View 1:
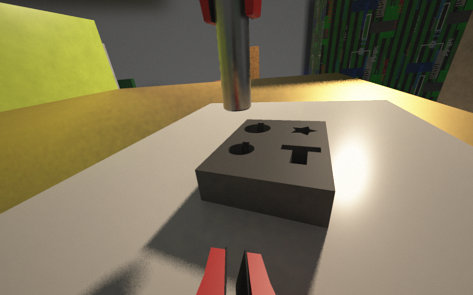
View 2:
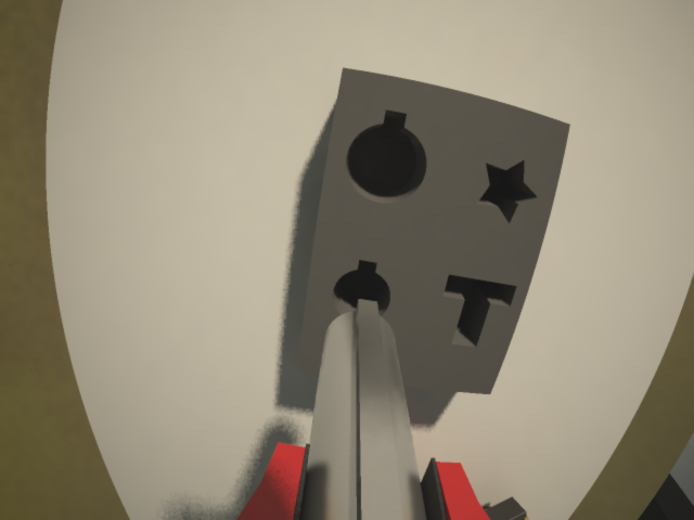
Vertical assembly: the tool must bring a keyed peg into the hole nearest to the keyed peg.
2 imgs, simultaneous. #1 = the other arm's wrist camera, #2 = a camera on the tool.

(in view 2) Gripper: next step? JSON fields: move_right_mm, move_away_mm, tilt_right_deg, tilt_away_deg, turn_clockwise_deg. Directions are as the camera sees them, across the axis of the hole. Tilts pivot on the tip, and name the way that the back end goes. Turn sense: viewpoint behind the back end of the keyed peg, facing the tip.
{"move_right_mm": 0.4, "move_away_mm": 0.2, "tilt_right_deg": -1, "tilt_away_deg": 0, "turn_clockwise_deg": 0}
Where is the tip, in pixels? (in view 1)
(237,108)
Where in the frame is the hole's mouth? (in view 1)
(241,148)
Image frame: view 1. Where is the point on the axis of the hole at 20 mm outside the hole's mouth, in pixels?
(239,122)
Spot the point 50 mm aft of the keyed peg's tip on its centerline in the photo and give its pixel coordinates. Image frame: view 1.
(231,14)
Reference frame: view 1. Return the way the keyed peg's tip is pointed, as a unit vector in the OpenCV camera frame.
[0.08, 0.89, 0.45]
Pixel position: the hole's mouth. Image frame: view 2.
(361,296)
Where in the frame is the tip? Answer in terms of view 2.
(359,339)
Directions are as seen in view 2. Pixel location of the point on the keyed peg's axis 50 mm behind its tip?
(362,494)
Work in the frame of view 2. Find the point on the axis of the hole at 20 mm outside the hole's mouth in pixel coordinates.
(361,324)
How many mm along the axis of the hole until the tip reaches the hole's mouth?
29 mm
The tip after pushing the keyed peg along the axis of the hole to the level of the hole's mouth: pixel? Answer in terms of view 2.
(360,296)
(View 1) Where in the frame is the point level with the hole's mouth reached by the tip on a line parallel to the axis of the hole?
(240,148)
